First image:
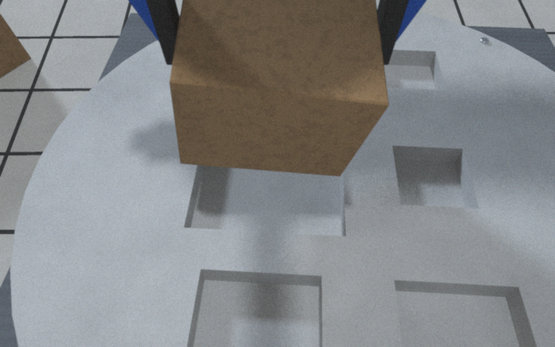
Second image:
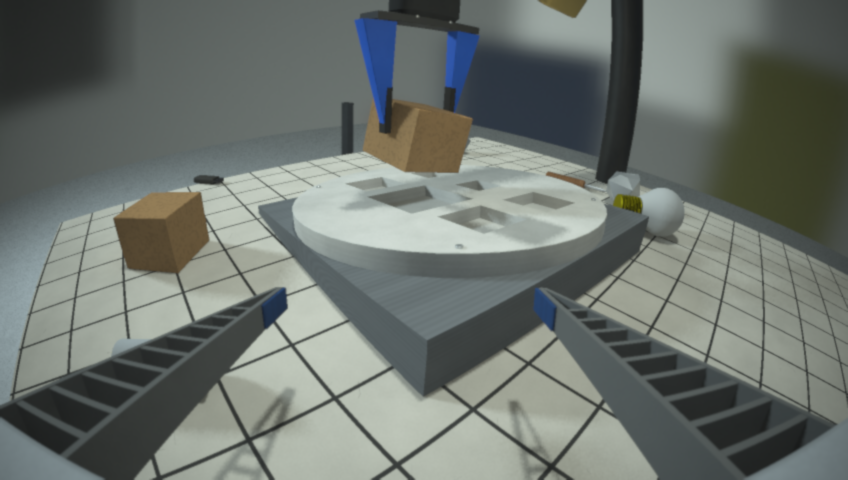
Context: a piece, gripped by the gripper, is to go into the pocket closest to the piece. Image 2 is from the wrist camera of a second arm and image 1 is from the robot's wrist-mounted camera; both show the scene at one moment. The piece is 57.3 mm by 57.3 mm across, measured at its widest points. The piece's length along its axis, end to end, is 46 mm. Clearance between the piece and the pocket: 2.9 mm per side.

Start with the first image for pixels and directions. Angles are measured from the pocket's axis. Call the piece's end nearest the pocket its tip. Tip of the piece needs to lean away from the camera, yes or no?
No

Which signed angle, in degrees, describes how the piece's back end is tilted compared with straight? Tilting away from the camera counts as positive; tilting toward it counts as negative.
-11°

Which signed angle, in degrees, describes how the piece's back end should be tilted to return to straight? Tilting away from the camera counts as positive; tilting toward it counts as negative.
+11°

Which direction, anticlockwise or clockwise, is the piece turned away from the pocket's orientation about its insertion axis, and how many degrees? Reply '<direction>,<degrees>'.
anticlockwise,3

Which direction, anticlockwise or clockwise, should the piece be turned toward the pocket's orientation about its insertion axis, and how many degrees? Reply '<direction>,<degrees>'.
clockwise,3

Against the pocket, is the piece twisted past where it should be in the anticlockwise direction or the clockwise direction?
anticlockwise

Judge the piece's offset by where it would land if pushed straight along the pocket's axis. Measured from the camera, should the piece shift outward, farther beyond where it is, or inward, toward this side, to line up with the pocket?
Inward

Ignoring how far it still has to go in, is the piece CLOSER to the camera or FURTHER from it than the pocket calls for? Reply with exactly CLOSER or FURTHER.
FURTHER

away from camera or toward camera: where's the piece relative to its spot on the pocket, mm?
away from camera, 8 mm

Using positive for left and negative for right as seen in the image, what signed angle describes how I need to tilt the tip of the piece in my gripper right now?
-8°

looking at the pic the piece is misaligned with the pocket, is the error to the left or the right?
to the left

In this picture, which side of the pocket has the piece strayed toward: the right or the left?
It has strayed toward the left.

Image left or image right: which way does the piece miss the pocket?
Image left
